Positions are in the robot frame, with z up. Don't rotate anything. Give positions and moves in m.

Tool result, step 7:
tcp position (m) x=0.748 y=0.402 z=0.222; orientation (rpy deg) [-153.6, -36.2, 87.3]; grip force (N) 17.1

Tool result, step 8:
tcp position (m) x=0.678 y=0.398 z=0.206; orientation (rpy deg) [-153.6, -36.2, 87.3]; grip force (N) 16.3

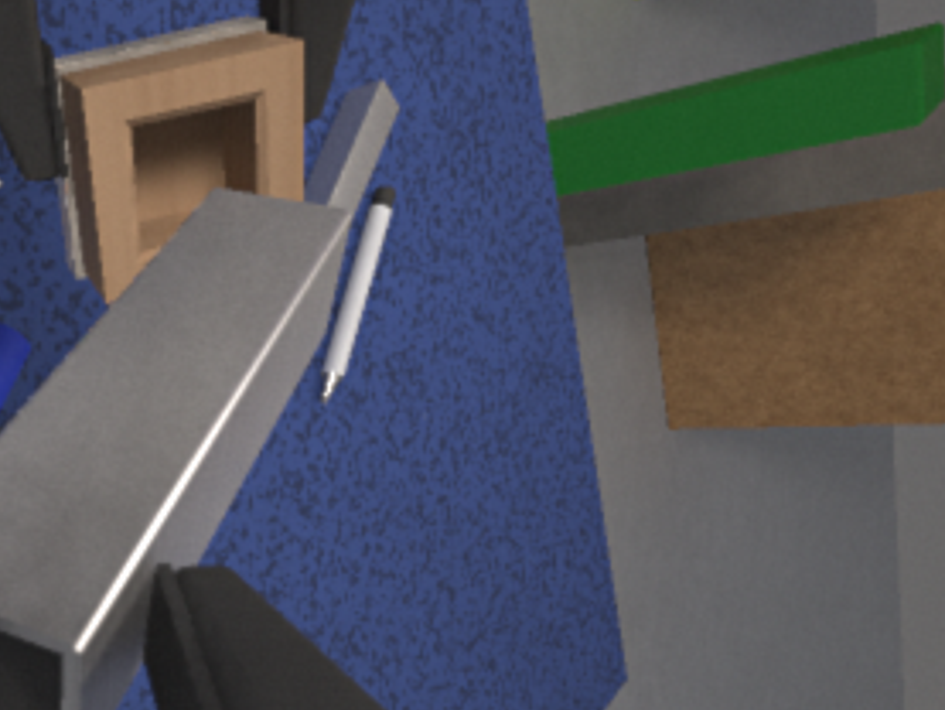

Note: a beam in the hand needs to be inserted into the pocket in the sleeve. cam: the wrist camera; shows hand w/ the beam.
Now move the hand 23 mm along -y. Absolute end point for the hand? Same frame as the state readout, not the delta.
x=0.678 y=0.375 z=0.206

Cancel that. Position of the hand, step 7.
x=0.748 y=0.402 z=0.222
